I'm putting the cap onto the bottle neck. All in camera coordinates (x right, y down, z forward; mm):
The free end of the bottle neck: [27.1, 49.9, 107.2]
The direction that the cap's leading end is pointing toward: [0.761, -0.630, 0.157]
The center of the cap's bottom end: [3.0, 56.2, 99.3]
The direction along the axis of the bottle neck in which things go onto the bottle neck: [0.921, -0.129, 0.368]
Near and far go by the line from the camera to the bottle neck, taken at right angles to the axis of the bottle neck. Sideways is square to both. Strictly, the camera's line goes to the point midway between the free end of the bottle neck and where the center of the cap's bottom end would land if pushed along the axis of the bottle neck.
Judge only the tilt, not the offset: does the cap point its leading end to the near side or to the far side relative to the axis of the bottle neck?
Near side

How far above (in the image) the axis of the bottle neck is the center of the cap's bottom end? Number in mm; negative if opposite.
-1.6

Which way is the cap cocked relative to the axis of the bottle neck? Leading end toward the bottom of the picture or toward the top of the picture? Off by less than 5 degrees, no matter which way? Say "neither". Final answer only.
Up

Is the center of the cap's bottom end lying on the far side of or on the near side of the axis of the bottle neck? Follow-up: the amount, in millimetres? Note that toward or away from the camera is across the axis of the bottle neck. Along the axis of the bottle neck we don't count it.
Far side, 2.9 mm
